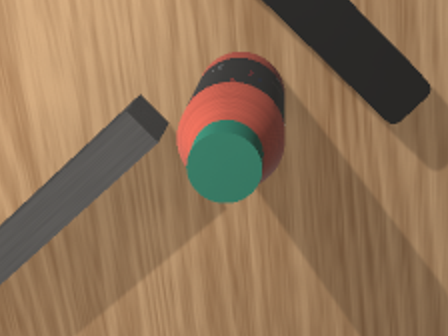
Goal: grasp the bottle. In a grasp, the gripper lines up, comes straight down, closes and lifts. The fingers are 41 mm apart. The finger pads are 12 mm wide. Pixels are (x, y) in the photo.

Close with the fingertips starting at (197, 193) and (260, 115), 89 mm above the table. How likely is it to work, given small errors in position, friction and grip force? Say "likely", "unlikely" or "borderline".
likely
